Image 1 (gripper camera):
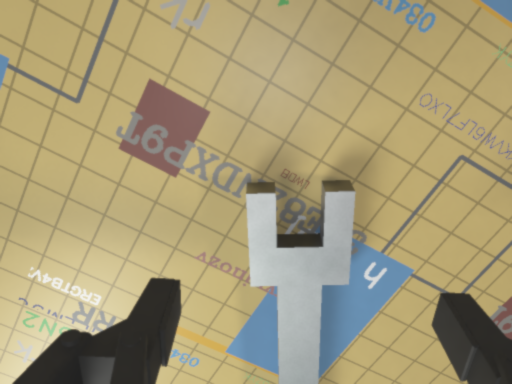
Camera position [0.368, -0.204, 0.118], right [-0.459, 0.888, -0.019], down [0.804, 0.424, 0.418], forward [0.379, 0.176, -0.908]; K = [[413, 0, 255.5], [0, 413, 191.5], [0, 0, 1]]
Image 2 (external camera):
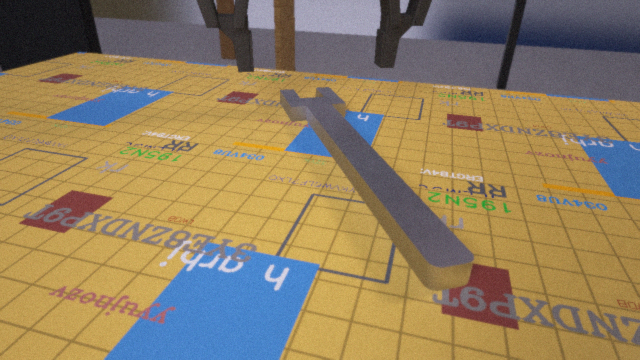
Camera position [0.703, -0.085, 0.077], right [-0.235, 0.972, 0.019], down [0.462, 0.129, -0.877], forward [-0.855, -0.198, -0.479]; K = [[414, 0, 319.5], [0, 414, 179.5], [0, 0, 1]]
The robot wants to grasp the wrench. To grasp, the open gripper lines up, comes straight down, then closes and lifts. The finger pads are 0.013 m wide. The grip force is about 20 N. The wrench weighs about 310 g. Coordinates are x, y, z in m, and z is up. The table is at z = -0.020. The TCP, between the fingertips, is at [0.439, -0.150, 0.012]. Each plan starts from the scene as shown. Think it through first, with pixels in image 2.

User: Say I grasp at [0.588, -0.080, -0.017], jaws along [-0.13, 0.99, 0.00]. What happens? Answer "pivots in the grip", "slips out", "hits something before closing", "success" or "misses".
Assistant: Open fingertips: [290, 257] and [531, 278]
Their height above the table: 0.003 m
Way in: clear.
The fingers overlap it by 0.007 m from their tips.
Width at the pads: 0.020 m
Once gripped, the pads press on it about 10° from head-on.
Weight: about 310 g
Center of mass: [344, 143], 0.106 m horizontally from the middle of where it's gripped
That's more twist than the pads can resist.
Answer: pivots in the grip

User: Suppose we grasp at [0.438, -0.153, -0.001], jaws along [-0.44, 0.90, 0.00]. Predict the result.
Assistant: Open fingertips: [250, 89] and [370, 84]
Their height above the table: 0.019 m
Way in: clear.
Between the pads: nothing. They close 0.009 m short of it.
Answer: The fingers miss it, and close on air.

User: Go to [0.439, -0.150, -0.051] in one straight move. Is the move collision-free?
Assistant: Path of the gripper's tip: [316, 67] to [315, 155]
Height above the table: 0.032 m to -0.031 m
After 0.032 m, a finger hits the table at [372, 108].
Answer: No.

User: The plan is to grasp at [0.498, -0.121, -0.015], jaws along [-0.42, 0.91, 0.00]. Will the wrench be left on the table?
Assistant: Open fingertips: [266, 149] and [411, 140]
Their height above the table: 0.005 m
Way in: clear.
The fingers overlap it by 0.005 m from their tips.
Width at the pads: 0.017 m
Once gripped, the pads press on it head-on.
Weight: about 310 g
Center of mass: [344, 143], 0.002 m horizontally from the middle of where it's gripped
The pads can hold that.
Answer: No.

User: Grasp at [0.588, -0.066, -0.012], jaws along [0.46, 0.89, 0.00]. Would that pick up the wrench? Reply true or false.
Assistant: Open fingertips: [354, 217] and [594, 329]
Their height above the table: 0.008 m
Way in: clear.
The fingers overlap it by 0.002 m from their tips.
They meet a corner or a slope.
That's too steep for friction to hold.
Answer: false

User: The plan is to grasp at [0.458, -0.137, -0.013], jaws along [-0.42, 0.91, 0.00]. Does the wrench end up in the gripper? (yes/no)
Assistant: Open fingertips: [264, 118] and [390, 112]
Their height above the table: 0.007 m
Way in: clear.
The fingers overlap it by 0.003 m from their tips.
Width at the pads: 0.017 m
Once gripped, the pads press on it head-on.
Weight: about 310 g
Center of mass: [344, 143], 0.040 m horizontally from the middle of where it's gripped
The pads can hold that.
Answer: yes

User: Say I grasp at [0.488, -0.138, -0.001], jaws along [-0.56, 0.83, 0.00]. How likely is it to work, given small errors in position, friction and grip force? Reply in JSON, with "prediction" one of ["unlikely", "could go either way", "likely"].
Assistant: Open fingertips: [243, 120] and [381, 105]
Their height above the table: 0.019 m
Way in: clear.
Between the pads: nothing. They close 0.009 m short of it.
Answer: {"prediction": "unlikely"}
